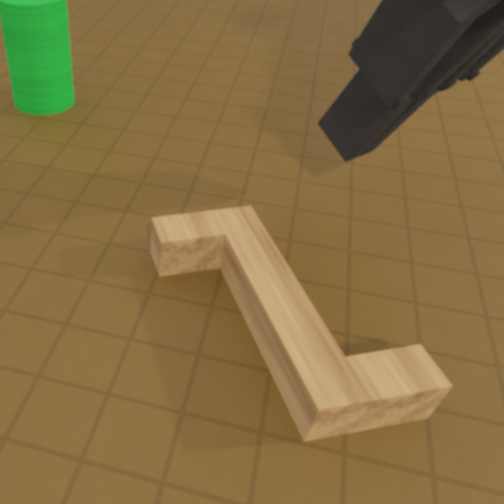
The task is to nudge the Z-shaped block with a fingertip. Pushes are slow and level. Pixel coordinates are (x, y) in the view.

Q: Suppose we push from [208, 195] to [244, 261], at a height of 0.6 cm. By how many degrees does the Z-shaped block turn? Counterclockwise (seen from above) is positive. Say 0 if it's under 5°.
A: 0
